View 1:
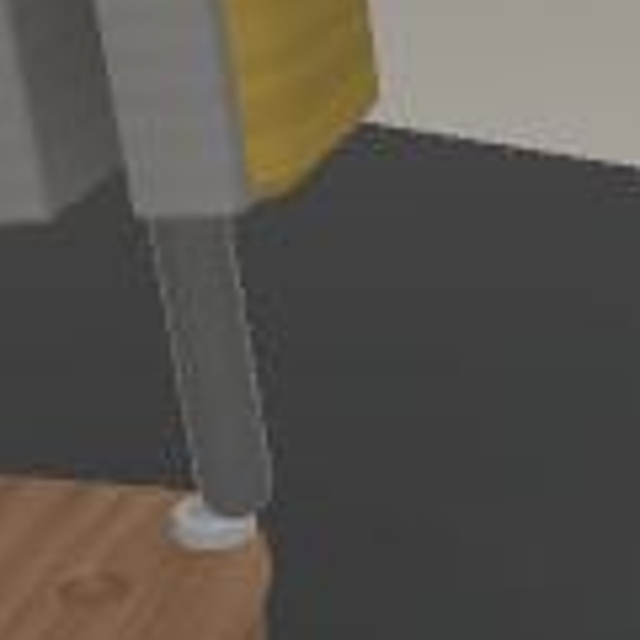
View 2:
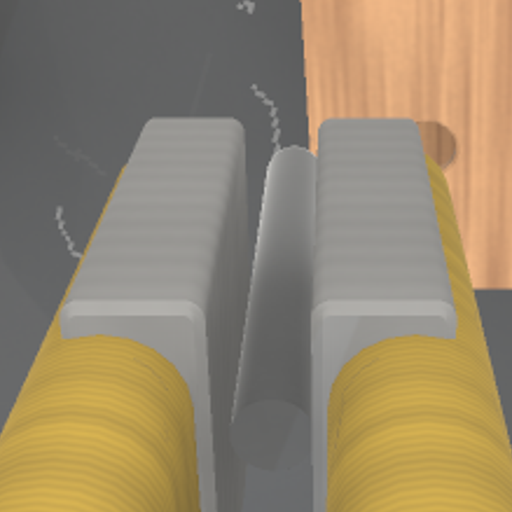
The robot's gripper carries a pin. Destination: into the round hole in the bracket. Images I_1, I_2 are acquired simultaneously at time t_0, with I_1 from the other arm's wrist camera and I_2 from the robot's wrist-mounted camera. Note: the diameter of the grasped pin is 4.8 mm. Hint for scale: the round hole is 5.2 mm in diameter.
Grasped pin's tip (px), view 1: (240, 516)
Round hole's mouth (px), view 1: (93, 586)
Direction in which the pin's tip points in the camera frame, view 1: [0.14, 0.88, 0.46]
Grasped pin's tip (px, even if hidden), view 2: (295, 164)
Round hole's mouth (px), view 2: (428, 149)
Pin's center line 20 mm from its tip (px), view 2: (287, 262)
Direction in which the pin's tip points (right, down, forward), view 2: [0.00, -0.46, 0.89]
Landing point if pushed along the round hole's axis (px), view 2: (304, 137)
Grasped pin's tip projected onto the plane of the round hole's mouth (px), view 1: (248, 612)
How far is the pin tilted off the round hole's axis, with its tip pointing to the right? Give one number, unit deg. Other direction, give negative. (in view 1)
4
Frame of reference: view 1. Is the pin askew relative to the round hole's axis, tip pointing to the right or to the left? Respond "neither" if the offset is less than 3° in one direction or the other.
Right
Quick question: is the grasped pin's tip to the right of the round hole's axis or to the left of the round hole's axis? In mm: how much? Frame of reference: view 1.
Right, 10 mm
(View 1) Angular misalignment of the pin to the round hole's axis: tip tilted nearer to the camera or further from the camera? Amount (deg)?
Nearer, 3°
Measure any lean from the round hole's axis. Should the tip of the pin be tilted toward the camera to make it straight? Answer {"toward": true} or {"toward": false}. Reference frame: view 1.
{"toward": false}
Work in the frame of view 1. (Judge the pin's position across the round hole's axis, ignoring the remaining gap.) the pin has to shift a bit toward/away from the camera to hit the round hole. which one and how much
away, 6 mm
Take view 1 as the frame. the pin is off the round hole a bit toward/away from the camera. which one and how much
toward, 6 mm
